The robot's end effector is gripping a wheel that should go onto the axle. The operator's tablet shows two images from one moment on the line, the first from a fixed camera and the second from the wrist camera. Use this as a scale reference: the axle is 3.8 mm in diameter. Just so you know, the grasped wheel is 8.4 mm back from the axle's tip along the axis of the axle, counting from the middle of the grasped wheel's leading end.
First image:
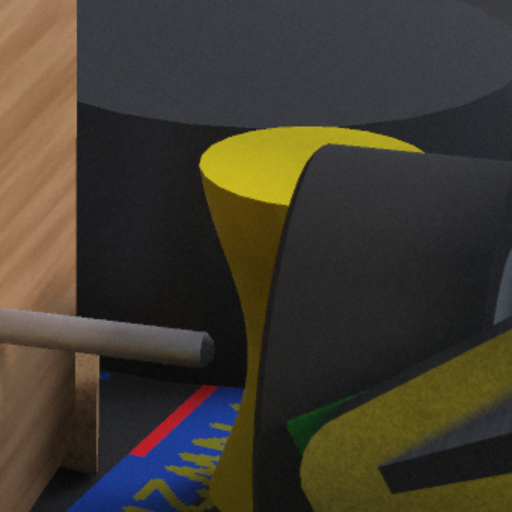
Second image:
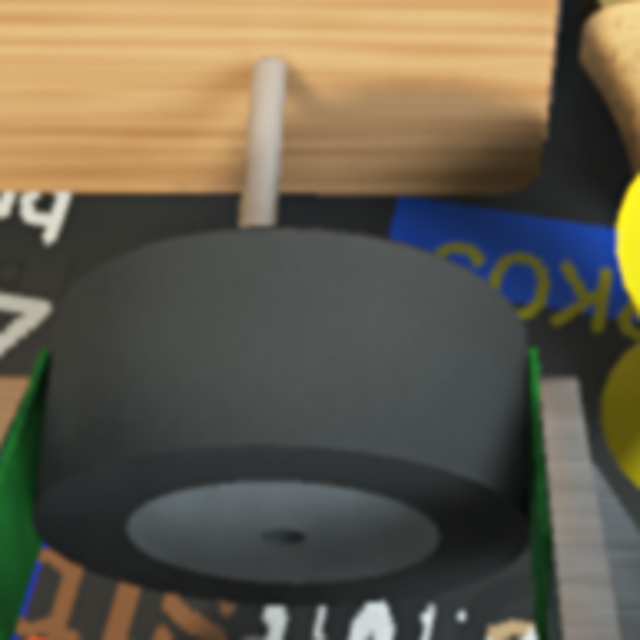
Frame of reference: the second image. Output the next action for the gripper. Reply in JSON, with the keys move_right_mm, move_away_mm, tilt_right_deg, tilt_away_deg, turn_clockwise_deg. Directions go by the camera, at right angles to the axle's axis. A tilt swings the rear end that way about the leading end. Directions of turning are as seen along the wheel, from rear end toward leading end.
{"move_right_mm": -4.5, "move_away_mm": -1.6, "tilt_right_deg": 0, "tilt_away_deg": 0, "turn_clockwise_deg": 0}
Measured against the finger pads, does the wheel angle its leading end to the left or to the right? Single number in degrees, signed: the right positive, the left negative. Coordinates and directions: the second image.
0
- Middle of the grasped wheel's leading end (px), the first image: (299, 363)
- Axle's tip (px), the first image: (212, 351)
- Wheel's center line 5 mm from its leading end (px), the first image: (346, 369)
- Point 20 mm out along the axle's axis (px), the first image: (402, 374)
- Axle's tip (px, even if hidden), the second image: (255, 252)
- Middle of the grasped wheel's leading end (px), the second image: (294, 335)
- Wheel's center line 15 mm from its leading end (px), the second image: (287, 475)
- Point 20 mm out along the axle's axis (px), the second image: (241, 434)
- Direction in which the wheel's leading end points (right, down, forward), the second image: [0.00, -0.88, 0.48]
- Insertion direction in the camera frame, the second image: [0.01, -0.88, 0.48]
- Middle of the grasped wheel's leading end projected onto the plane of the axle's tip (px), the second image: (299, 262)
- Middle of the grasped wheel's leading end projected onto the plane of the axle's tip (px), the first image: (221, 354)
